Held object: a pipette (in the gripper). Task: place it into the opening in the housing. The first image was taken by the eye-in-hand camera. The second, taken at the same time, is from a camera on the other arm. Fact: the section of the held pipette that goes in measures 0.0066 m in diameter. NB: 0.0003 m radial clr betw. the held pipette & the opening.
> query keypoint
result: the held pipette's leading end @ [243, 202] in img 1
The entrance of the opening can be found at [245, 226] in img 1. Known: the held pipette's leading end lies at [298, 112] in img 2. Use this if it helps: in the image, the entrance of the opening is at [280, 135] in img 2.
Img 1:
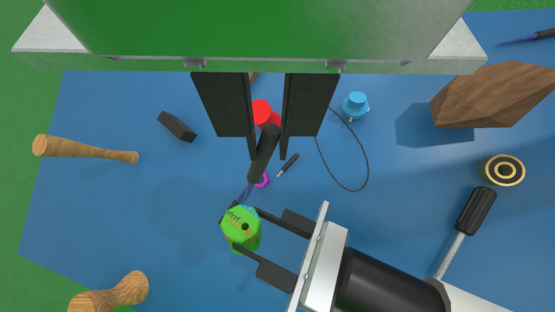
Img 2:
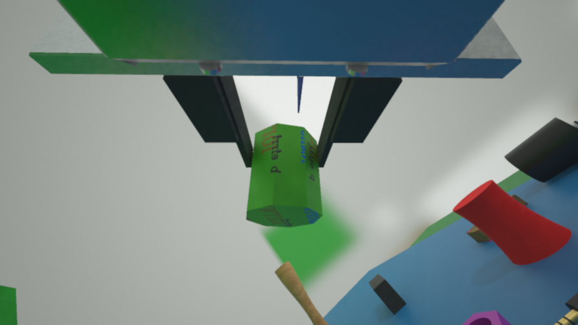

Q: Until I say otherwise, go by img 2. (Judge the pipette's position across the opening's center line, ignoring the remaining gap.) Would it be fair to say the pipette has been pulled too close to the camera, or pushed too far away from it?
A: pushed
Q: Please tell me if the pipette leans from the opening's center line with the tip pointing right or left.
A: left
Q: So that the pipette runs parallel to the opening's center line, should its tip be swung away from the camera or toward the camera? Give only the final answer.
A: toward
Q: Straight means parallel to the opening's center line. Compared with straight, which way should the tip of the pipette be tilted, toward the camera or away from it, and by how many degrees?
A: Toward the camera, 16°
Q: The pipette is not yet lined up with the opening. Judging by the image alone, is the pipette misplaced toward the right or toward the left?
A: Toward the right
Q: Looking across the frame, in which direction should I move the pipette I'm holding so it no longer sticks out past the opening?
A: To the left.
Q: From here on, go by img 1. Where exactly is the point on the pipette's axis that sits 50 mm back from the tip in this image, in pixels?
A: [255, 172]
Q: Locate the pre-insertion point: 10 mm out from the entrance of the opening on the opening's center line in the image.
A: [243, 222]
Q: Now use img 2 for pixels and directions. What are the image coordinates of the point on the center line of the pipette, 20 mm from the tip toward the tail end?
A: [299, 85]
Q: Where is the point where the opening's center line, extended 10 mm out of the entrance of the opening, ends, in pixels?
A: [280, 122]
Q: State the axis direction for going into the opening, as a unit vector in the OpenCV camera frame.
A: [0.00, 0.87, -0.49]
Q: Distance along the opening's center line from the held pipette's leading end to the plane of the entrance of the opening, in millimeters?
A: 22.7 mm
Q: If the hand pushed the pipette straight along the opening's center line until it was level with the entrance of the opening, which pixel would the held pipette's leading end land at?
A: [299, 141]
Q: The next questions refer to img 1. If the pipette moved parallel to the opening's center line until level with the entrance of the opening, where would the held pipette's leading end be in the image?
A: [246, 214]
